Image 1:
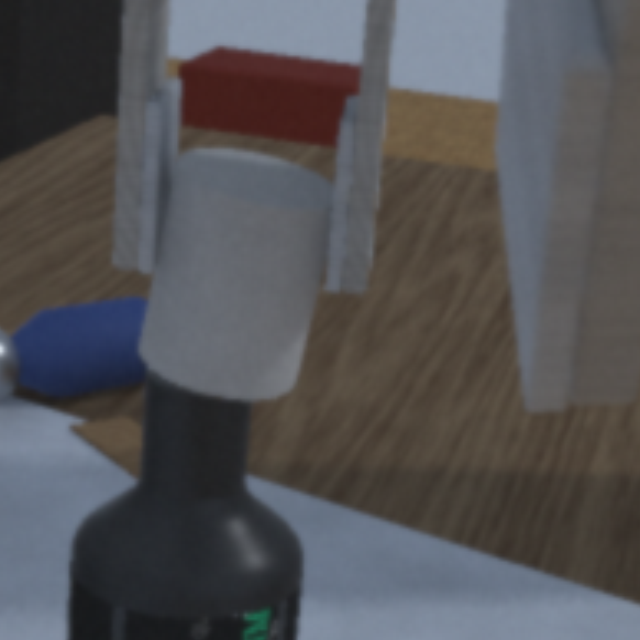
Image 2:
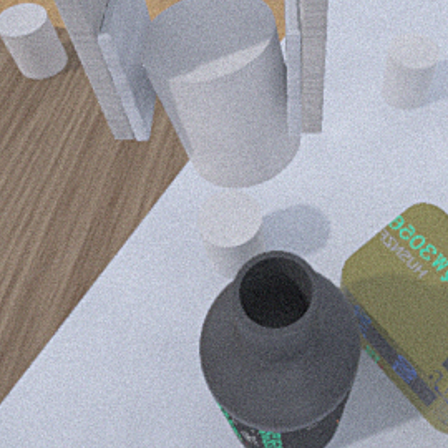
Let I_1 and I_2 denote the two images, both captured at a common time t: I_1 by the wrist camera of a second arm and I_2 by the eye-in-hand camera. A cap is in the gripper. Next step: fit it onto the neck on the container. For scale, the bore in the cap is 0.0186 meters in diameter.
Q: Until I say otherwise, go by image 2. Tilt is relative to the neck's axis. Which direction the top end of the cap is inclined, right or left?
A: It is inclined to the left.
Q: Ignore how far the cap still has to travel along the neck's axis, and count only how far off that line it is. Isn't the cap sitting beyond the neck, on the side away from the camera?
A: Yes
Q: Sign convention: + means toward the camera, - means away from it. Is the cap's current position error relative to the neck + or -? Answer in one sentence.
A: The error is -.
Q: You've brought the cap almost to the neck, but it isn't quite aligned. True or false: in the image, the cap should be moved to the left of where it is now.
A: False
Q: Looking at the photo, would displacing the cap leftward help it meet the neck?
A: No
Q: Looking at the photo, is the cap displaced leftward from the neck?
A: Yes
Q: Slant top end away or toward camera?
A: toward
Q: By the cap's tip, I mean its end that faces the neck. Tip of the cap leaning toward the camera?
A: Yes
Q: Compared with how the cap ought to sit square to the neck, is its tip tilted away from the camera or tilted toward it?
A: Toward it
